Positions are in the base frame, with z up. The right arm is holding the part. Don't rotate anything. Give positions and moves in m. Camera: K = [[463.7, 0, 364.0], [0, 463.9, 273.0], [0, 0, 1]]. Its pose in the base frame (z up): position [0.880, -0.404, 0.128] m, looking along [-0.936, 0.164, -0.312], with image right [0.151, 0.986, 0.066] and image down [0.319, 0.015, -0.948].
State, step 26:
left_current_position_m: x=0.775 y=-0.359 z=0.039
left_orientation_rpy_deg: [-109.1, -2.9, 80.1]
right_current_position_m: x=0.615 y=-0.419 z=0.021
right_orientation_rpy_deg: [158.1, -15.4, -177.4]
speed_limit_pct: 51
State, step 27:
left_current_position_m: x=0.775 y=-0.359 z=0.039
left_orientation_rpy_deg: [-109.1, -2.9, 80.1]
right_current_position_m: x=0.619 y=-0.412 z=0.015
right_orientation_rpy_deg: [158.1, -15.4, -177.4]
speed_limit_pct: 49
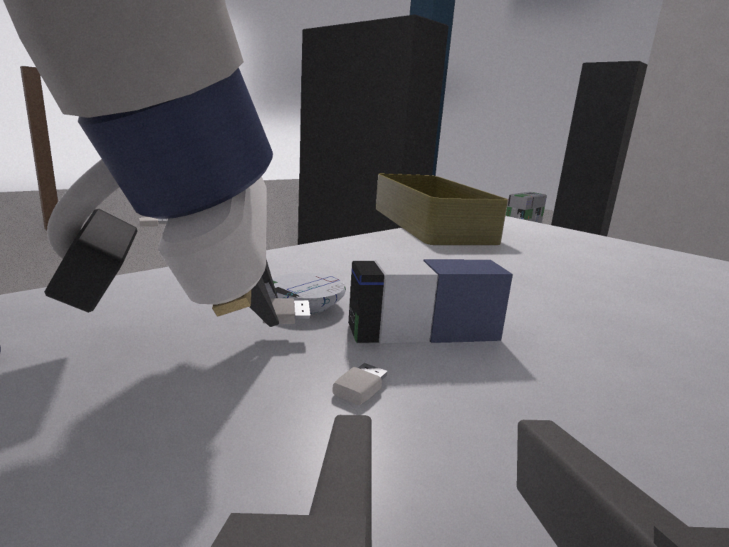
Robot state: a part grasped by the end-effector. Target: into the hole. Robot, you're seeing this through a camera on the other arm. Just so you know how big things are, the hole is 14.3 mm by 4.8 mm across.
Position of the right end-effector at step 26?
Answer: x=0.615 y=-0.419 z=0.021
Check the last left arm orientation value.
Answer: [-109.1, -2.9, 80.1]
